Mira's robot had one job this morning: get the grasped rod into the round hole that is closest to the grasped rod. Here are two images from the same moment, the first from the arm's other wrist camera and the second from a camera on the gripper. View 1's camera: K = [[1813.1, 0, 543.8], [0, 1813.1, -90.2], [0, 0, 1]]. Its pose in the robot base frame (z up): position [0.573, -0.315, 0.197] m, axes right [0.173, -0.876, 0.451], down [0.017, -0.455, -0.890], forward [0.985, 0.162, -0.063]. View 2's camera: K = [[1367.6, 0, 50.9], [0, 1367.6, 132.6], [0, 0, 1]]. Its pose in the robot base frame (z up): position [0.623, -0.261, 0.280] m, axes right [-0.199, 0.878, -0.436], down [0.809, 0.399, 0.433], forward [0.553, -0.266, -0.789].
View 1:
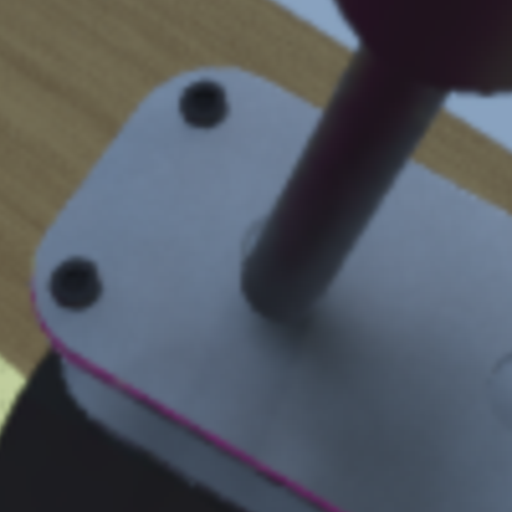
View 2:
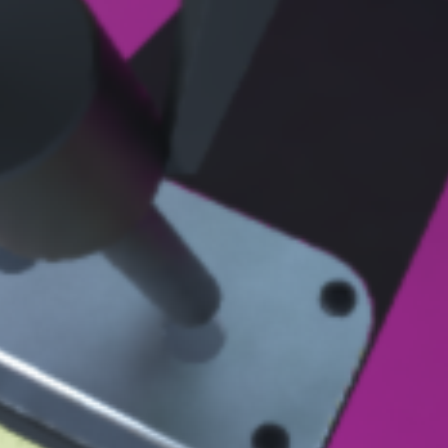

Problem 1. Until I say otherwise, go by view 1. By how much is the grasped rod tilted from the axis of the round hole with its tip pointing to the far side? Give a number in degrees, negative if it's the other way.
-3
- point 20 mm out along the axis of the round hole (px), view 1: [277, 169]
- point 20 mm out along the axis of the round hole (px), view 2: [198, 278]
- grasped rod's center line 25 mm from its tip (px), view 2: [142, 245]
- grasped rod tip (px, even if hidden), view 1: [281, 284]
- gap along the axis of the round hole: 2.0 mm
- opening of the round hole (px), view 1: [283, 250]
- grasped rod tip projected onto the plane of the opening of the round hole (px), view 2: [191, 304]
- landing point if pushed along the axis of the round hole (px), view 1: [281, 291]
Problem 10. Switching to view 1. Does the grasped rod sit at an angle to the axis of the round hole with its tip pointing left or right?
left
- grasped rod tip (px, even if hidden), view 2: [192, 298]
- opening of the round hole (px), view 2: [194, 333]
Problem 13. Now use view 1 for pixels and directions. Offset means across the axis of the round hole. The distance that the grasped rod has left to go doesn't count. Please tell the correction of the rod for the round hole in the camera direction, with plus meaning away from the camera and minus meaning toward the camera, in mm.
+3.9 mm
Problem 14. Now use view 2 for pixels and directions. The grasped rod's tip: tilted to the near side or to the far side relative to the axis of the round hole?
far side
